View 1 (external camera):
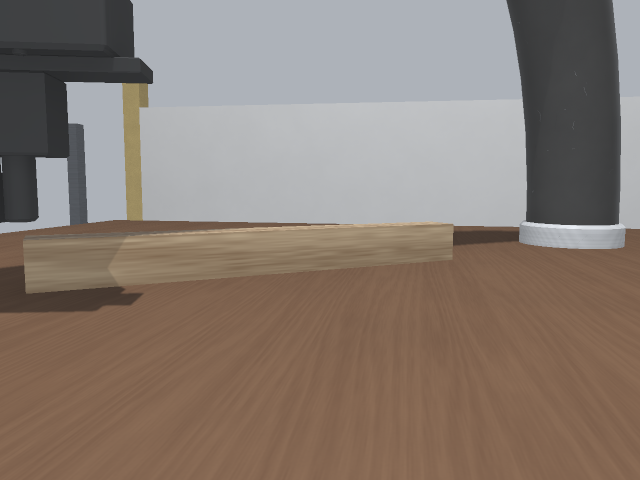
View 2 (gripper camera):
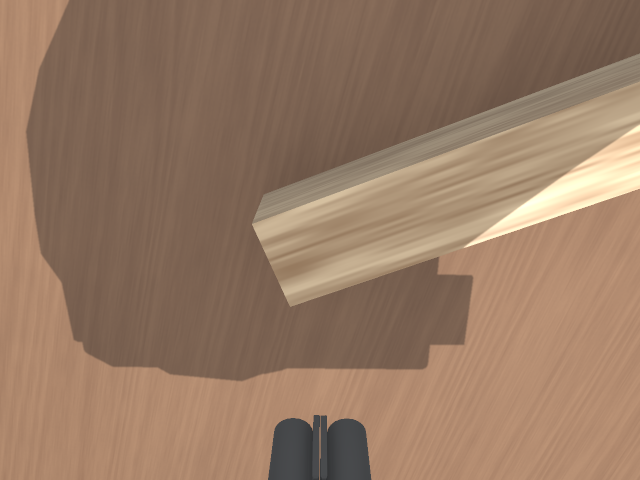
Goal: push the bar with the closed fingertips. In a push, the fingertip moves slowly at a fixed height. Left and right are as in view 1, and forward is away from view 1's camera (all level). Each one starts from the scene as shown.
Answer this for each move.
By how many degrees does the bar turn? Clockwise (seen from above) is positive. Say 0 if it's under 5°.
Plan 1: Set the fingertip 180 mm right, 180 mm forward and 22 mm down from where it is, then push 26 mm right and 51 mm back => 16
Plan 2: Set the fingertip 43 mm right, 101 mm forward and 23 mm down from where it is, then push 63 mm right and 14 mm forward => 0
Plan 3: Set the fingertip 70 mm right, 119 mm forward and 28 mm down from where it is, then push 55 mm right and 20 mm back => 0
